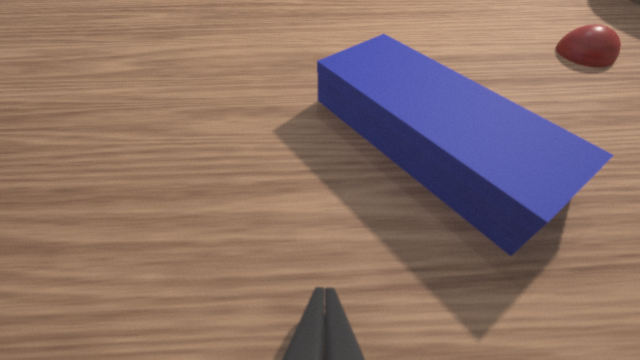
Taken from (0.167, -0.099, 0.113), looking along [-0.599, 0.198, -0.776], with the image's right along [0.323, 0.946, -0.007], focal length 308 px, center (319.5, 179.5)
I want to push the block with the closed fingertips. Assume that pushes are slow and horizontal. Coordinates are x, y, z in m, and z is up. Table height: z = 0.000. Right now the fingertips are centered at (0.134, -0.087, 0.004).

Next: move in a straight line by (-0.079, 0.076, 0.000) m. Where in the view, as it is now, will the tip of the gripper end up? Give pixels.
(407, 114)

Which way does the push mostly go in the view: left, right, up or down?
up

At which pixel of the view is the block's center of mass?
(434, 122)

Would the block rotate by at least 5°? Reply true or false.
true
